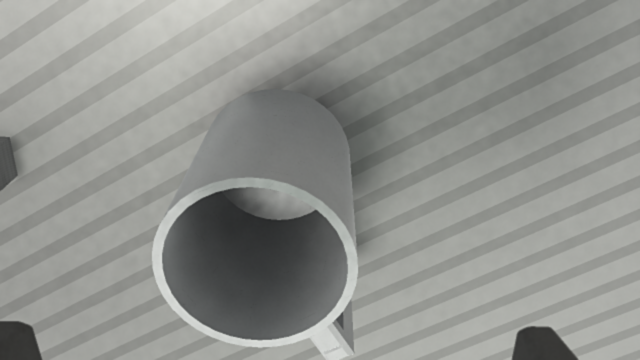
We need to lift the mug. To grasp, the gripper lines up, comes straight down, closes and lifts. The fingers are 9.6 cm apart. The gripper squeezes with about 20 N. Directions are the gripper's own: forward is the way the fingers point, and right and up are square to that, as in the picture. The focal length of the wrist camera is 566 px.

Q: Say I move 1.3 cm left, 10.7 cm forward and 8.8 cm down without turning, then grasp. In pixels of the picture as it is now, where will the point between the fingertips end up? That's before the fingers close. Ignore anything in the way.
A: (274, 326)

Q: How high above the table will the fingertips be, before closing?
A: 6.4 cm

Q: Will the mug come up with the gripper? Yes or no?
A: Yes

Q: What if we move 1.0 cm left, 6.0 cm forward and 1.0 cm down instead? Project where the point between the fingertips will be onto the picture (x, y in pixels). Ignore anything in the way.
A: (259, 236)

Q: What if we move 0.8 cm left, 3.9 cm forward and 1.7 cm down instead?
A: (261, 297)
